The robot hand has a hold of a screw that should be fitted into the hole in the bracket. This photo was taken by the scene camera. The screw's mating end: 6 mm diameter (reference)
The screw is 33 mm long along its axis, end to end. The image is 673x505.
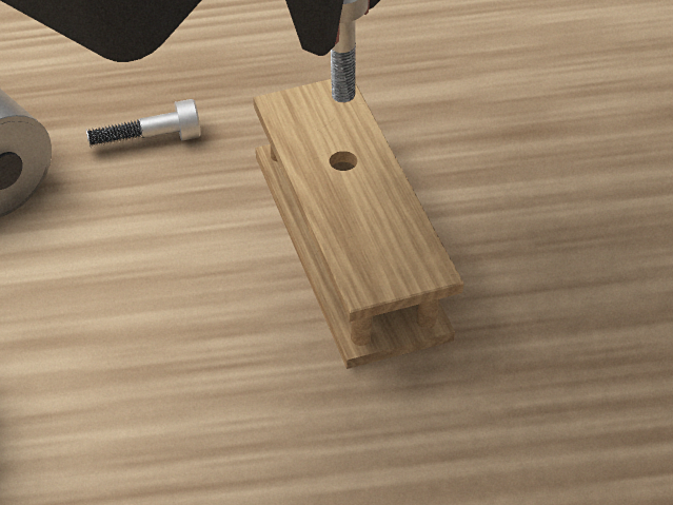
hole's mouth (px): (343, 160)
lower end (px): (343, 94)
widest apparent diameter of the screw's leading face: 24 px
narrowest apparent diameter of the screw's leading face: 17 px
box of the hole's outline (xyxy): [329, 151, 357, 170]
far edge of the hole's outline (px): (343, 151)
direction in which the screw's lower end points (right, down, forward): [0.11, 0.53, 0.84]
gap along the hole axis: 0.021 m
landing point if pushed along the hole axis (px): (340, 158)
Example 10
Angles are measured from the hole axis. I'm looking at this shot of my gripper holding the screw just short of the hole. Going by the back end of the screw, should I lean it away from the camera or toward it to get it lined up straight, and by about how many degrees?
Away from the camera, 4°
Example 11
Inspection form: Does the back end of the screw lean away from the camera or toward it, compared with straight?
The back end leans 4° toward the camera.
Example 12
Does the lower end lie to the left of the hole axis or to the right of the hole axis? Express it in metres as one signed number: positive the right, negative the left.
-0.001
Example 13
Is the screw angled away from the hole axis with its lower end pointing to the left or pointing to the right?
right
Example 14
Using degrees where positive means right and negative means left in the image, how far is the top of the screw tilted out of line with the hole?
-2°
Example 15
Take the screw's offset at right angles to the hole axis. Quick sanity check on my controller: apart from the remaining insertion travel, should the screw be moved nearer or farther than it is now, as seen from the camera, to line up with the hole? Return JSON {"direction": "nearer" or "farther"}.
{"direction": "nearer"}
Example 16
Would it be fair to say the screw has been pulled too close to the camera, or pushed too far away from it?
pushed
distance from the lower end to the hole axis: 0.001 m
